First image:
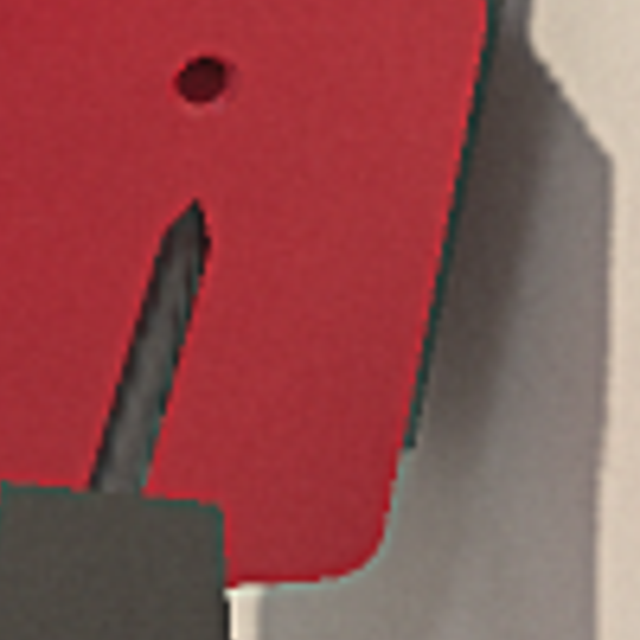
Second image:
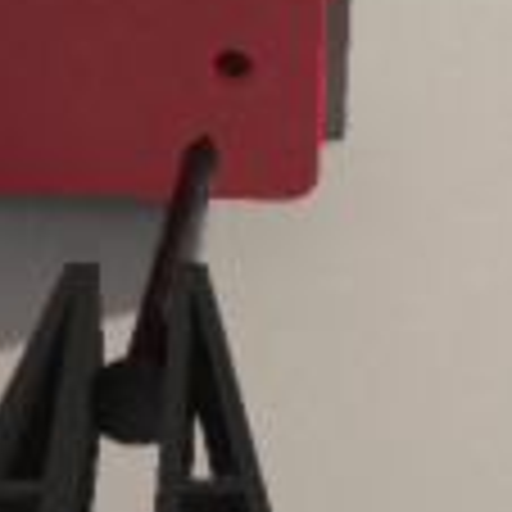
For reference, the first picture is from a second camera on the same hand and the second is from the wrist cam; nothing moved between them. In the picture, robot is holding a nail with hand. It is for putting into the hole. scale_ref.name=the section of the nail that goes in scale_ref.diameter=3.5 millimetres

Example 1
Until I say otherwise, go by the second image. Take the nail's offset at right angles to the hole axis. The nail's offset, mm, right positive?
-1.7 mm
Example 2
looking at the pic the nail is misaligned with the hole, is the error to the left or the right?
to the left
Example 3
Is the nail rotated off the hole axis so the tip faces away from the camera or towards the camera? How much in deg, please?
away, 22.8°
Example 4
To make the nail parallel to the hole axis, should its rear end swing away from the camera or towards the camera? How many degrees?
away, 22.8°
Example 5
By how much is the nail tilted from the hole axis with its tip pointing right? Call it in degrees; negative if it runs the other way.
3.2
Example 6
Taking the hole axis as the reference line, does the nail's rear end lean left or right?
left
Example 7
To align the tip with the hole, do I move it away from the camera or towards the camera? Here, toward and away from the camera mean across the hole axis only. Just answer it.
away
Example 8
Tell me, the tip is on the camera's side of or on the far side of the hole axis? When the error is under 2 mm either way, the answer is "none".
camera's side
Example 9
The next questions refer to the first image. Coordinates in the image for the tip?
(197, 202)
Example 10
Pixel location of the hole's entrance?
(204, 86)
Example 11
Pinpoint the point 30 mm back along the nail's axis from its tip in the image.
(124, 458)
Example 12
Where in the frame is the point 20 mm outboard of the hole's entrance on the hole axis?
(277, 234)
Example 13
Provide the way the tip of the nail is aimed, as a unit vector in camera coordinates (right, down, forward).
[0.06, -0.55, 0.83]
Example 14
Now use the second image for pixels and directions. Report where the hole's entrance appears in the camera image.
(230, 68)
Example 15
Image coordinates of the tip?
(206, 135)
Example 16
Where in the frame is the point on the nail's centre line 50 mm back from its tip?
(138, 388)
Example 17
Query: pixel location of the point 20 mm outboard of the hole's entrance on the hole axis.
(215, 206)
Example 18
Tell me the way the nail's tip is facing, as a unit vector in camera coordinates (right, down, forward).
[0.00, -0.40, 0.91]
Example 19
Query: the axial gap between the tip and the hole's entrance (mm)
13.7 mm
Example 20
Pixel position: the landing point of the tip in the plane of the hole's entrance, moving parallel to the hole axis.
(217, 42)
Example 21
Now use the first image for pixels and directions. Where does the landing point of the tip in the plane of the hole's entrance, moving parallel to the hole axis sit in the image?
(151, 102)
